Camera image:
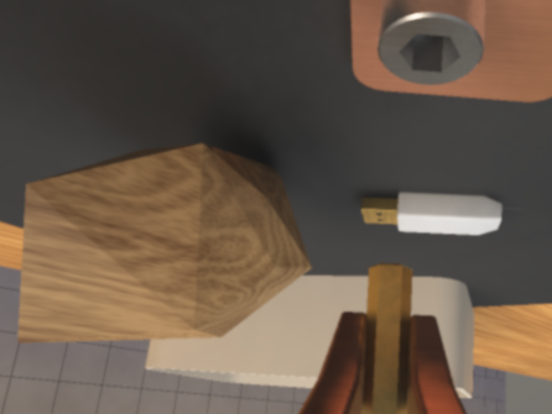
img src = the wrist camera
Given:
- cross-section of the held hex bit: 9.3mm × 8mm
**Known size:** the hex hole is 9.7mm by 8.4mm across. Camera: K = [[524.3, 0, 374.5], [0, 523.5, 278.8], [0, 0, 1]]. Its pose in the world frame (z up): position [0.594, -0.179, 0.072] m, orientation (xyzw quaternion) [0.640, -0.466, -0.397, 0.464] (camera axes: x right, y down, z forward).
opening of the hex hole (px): (429, 54)
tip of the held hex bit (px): (390, 266)
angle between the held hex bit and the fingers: 50 deg
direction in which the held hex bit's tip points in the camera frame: [0.05, -0.98, 0.20]
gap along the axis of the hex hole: 24 mm
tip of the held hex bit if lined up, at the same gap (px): (421, 197)
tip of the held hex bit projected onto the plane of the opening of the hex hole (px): (398, 163)

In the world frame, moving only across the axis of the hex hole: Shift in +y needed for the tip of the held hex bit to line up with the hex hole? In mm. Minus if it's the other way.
+6

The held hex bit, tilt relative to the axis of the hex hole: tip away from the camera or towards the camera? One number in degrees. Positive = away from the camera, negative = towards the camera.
-4

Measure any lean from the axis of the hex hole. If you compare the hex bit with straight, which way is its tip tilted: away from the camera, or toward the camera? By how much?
Toward the camera, 4 degrees

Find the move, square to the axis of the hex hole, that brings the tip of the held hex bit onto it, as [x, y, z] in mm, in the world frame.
[36.6, 6.1, 0.0]

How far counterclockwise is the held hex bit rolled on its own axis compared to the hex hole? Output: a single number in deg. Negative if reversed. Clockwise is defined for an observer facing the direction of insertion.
+2

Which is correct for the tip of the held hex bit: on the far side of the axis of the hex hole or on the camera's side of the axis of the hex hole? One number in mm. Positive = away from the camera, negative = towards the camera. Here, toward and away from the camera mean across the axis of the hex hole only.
+37

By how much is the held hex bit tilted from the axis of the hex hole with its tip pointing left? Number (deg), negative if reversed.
+1

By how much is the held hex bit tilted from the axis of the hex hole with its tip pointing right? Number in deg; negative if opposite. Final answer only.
-1

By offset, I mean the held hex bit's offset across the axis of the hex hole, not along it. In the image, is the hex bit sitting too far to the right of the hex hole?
No

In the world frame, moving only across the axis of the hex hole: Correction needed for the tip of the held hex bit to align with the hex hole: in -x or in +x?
+x
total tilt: 4 deg
